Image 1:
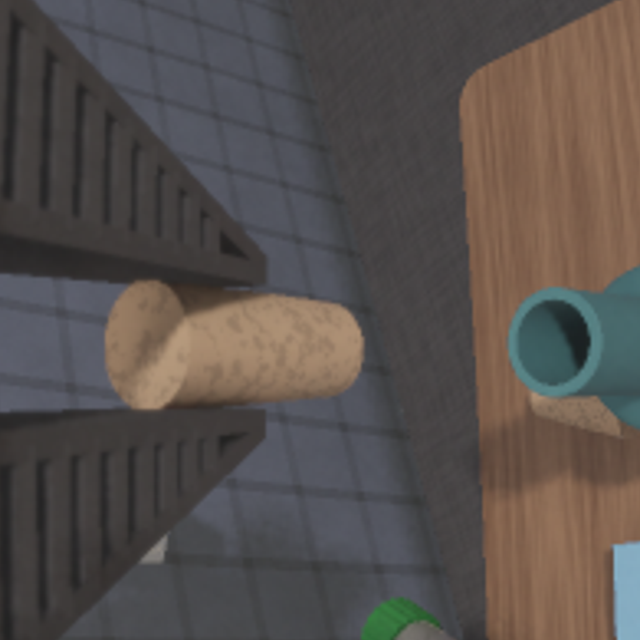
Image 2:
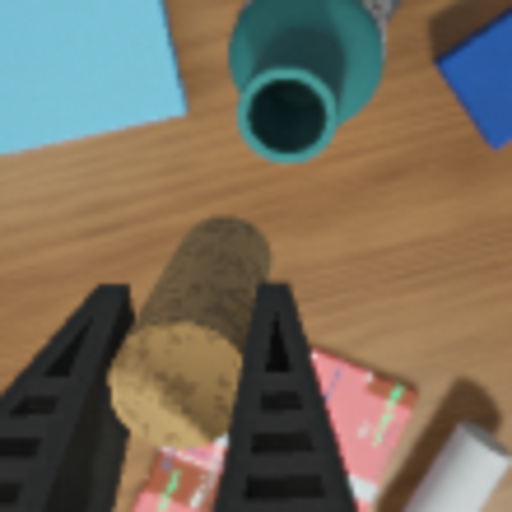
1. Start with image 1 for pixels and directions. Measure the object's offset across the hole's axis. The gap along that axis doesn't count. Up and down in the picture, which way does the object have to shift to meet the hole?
Up
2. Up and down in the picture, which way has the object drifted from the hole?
Down
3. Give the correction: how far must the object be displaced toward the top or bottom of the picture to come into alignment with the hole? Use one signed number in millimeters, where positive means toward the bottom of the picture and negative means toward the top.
-2.6 mm
